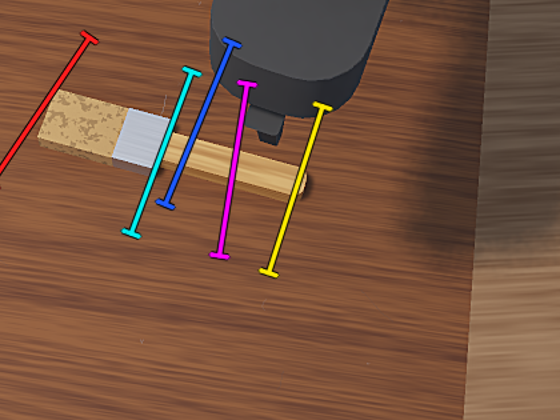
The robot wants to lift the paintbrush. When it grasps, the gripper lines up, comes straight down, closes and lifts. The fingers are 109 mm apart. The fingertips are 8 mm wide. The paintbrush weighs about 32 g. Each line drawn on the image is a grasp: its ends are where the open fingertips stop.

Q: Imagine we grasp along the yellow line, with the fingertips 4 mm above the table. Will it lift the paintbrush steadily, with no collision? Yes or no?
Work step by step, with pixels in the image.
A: Open fingertips: [268, 272] and [322, 106]
Way in: clear.
The fingers overlap it by 8 mm from their tips.
Width at the pads: 17 mm
Once gripped, the pads press on it head-on.
Weight: about 32 g
Center of mass: [160, 148], 82 mm horizontally from the middle of where it's gripped
The pads can hold that.
Answer: Yes
